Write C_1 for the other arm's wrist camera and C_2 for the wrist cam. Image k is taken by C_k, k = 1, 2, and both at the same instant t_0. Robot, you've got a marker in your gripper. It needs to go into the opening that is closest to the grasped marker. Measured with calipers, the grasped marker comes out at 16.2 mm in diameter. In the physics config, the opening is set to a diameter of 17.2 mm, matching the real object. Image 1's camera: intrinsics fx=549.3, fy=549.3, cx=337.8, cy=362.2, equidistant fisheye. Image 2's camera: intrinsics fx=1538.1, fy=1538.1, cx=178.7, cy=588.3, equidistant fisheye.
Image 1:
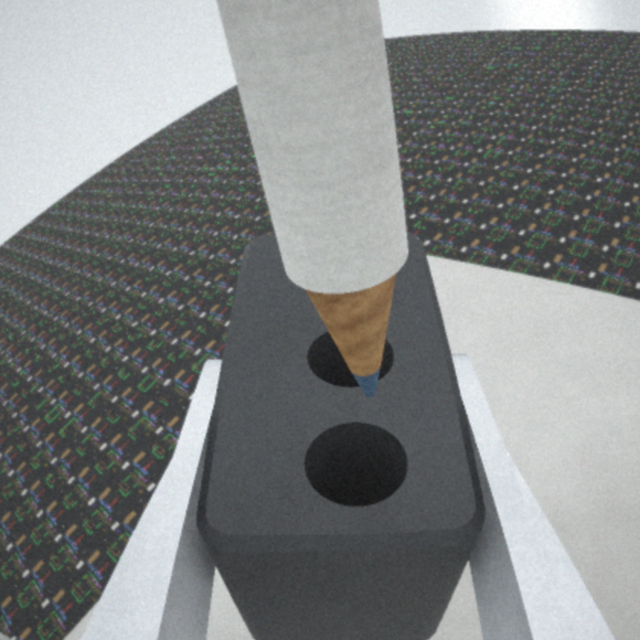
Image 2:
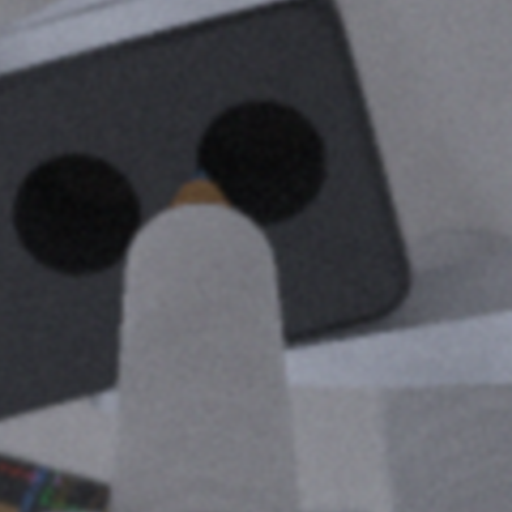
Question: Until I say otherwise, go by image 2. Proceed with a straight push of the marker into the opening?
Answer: Not yet. Tilt the marker's rear end 3° to the left and 8° toward the top of the picture, pivoting on its leading end. Shift the marker 0.0079 m to the right. Then slide it straight in.
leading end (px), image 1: [370, 393]
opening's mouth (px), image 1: [356, 462]
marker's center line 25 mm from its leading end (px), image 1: [348, 268]
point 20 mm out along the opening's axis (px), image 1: [357, 378]
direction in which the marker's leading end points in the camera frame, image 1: [0.15, 0.70, 0.70]
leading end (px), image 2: [198, 177]
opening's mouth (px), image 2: [261, 163]
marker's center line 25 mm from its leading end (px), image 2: [200, 262]
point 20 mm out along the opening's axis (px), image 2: [261, 204]
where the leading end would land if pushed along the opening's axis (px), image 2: [200, 160]
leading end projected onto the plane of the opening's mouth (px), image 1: [368, 426]
